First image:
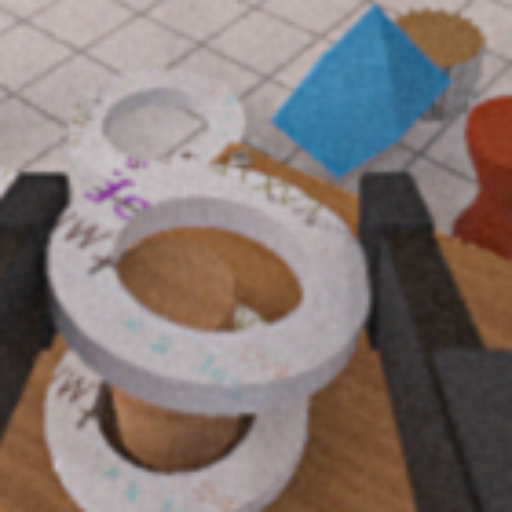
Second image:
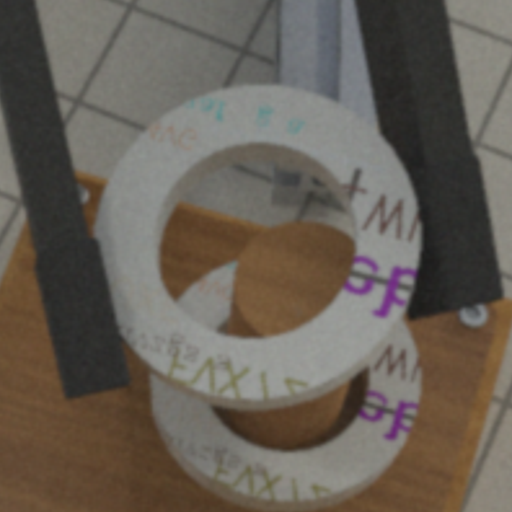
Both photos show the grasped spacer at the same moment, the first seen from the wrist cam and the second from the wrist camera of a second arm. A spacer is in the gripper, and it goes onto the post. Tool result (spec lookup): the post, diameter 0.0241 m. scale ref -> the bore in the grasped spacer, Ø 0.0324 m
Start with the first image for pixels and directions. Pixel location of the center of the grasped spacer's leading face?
(208,289)
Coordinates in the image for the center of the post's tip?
(165,291)
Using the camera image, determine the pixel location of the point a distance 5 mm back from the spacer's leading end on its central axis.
(212,267)
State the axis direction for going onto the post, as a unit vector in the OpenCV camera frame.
[0.00, 0.72, 0.70]
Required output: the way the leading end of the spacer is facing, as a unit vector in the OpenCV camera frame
[-0.16, 0.79, 0.59]
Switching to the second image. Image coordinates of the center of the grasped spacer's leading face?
(256,255)
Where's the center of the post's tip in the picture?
(305,283)
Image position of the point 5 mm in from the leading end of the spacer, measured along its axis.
(255,244)
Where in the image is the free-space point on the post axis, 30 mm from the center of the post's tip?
(328,178)
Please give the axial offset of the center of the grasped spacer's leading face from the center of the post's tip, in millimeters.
5.5
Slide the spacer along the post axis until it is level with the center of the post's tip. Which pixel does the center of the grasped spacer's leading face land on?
(254,273)
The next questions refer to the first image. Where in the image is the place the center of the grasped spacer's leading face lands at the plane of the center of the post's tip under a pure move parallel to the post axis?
(209,309)
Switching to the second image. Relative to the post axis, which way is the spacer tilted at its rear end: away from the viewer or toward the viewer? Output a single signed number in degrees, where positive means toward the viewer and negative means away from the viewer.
11
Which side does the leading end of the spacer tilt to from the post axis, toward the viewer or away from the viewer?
away
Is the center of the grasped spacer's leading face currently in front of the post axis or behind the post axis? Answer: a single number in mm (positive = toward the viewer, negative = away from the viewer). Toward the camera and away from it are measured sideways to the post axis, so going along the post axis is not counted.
-0.3
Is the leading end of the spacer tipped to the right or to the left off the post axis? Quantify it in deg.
5 degrees right
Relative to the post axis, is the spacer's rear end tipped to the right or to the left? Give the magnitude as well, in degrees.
5 degrees left
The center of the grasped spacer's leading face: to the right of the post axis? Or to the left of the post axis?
left
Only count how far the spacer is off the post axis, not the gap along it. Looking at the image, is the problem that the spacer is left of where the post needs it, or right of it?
It's left of it.
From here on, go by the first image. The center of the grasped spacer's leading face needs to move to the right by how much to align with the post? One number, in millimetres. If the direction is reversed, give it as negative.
-7.2
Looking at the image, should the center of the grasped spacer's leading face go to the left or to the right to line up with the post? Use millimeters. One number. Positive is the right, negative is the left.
-7.2
